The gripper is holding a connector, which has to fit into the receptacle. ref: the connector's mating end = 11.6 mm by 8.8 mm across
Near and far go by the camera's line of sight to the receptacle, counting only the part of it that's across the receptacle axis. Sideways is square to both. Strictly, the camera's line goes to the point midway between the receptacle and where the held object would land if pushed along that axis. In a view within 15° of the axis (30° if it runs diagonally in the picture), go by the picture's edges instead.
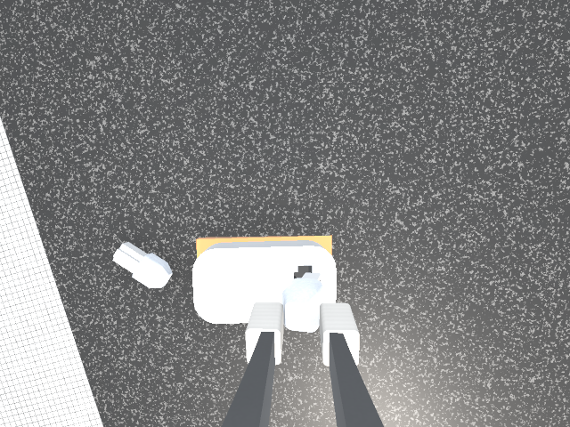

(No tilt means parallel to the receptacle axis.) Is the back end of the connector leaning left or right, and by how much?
Left, 17°

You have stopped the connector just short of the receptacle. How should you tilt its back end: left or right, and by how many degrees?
Right, 17°

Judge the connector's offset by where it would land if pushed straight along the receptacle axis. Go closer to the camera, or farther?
Farther.

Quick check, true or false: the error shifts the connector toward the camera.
True
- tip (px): [313, 286]
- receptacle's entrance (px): [305, 277]
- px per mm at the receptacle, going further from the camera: 1.9
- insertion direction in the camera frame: [-0.03, -0.07, 1.00]
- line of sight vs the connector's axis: 20 degrees
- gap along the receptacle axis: 27.8 mm
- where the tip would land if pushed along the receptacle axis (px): [305, 270]
